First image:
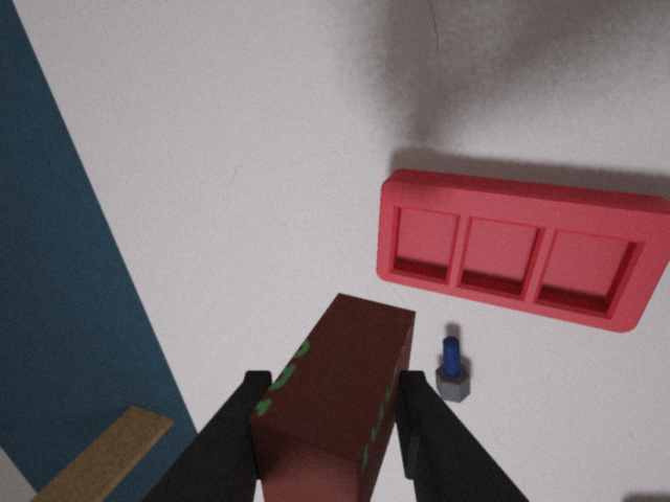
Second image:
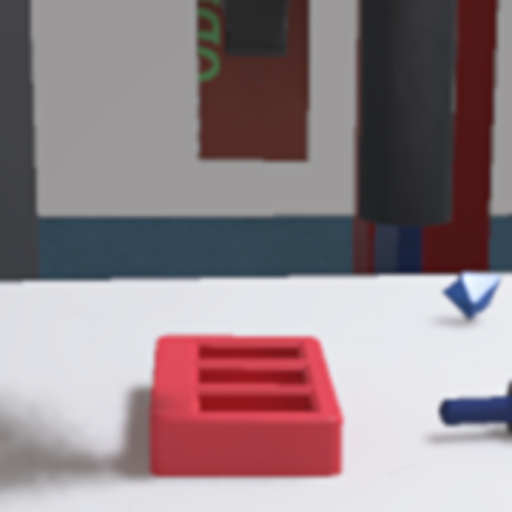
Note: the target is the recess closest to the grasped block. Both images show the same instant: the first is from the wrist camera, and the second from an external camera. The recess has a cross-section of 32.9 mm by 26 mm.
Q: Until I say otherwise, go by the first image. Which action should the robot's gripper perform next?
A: It's lined up and straight, so guide it straight in.
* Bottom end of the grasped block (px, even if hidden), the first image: (373, 340)
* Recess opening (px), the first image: (421, 246)
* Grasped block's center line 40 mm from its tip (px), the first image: (317, 457)
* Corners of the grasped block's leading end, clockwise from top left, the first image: (340, 293), (414, 311), (405, 385), (340, 364)
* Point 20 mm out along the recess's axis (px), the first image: (412, 266)
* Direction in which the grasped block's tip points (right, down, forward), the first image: [0.39, -0.44, 0.81]
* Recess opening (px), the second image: (255, 399)
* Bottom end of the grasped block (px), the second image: (252, 156)
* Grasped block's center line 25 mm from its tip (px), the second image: (252, 64)
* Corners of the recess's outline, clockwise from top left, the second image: (198, 388), (309, 388), (315, 410), (198, 410)
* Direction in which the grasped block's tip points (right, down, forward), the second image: [-0.04, 0.95, 0.30]
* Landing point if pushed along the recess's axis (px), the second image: (252, 399)
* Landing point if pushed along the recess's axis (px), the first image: (420, 243)
